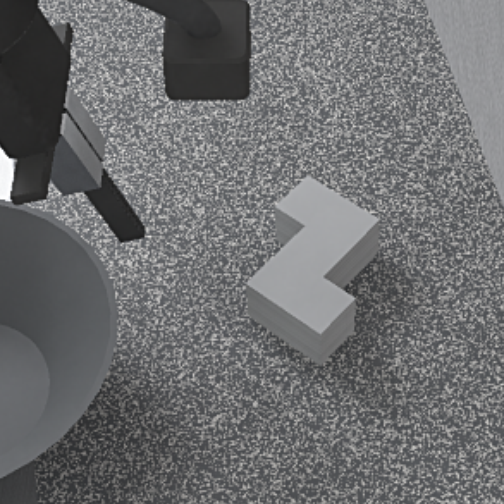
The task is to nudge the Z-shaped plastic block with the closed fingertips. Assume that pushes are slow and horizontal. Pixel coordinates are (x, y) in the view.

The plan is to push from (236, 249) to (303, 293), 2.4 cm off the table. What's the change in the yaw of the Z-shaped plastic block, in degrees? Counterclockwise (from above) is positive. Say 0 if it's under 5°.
34
